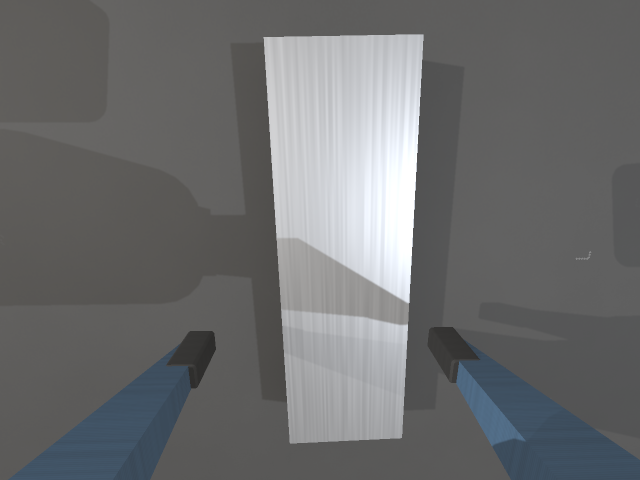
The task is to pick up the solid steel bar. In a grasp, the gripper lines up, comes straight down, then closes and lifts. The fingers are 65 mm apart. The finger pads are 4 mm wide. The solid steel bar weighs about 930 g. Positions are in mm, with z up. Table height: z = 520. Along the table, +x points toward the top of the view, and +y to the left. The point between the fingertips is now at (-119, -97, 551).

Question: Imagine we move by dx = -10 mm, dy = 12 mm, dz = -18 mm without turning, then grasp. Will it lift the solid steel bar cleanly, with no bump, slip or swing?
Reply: No
